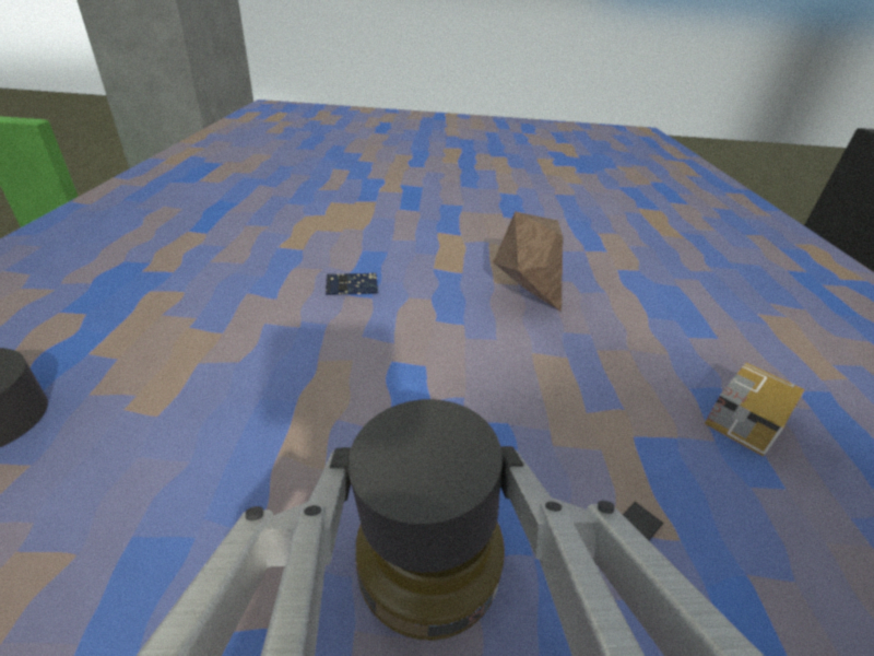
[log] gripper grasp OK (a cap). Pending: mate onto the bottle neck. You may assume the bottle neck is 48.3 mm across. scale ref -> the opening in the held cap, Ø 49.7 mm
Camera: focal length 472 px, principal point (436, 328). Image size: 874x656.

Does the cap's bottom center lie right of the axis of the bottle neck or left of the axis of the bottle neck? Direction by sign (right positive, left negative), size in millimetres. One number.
-2.0

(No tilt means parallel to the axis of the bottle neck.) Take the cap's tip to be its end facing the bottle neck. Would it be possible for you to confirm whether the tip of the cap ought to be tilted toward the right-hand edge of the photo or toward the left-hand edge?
It ought to be tilted toward the left-hand edge.

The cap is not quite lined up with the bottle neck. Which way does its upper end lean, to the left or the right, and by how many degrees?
To the left, 6°

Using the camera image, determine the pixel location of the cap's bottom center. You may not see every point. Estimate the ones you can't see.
(429, 502)

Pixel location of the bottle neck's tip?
(432, 518)

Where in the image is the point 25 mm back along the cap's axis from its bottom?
(425, 460)

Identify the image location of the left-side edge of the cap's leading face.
(360, 500)

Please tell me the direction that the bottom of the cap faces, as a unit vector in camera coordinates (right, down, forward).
[0.04, 0.81, 0.58]

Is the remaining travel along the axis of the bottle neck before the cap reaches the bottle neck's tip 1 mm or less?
no

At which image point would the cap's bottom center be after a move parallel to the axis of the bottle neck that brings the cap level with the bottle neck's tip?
(427, 517)
